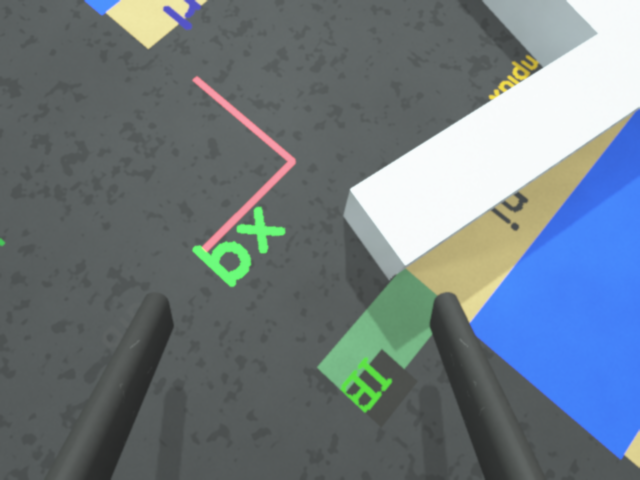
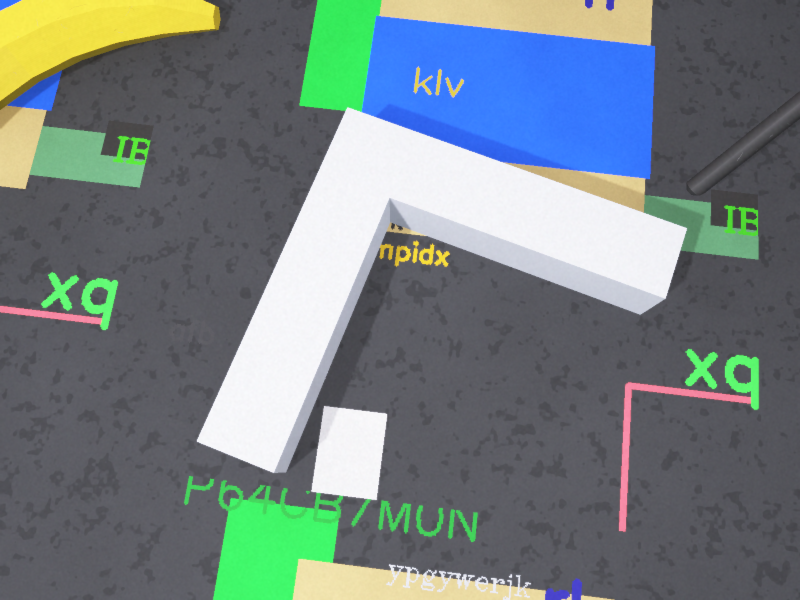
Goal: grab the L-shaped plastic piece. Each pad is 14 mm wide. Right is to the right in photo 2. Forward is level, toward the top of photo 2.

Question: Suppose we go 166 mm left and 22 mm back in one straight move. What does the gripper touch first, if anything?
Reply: The L-shaped plastic piece
